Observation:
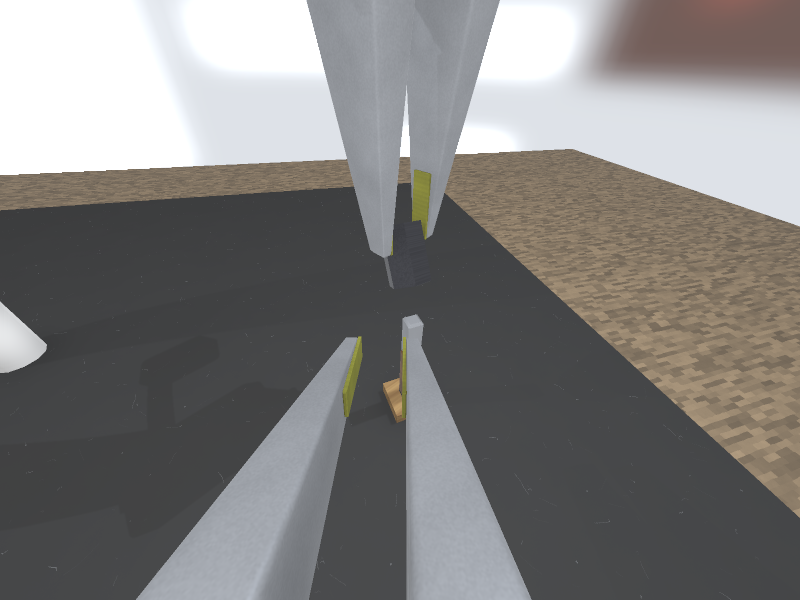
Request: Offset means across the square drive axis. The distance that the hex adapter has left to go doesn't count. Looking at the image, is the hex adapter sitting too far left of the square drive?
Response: Yes

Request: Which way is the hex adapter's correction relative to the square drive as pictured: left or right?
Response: Right

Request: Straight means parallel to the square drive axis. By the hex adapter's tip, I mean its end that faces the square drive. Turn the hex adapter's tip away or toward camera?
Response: away

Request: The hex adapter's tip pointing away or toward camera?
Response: toward

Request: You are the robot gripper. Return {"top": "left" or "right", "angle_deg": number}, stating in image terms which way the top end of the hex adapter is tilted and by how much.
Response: {"top": "left", "angle_deg": 14.6}
